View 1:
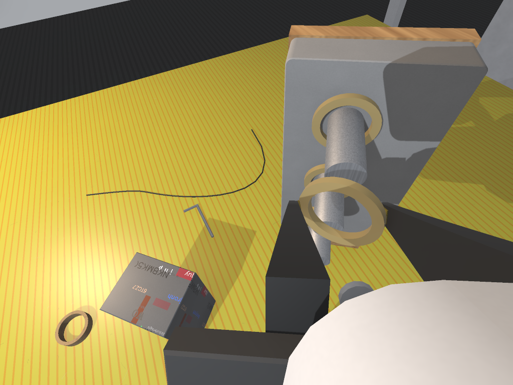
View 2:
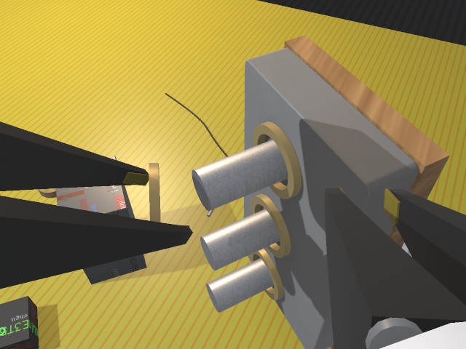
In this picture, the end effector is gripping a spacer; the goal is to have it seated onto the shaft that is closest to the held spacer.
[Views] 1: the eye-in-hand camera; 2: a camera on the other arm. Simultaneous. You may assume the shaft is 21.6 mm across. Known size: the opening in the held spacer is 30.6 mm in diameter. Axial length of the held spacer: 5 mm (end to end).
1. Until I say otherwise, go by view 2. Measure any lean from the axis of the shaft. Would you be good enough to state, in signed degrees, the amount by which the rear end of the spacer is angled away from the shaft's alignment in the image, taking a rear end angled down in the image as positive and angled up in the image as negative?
-20°

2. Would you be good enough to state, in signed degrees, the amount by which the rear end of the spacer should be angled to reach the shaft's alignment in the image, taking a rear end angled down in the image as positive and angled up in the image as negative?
+20°

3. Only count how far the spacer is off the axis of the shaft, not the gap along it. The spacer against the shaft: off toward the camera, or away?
away

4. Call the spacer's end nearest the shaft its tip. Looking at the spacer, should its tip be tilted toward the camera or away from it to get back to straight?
away

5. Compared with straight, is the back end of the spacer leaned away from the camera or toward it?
Away from the camera
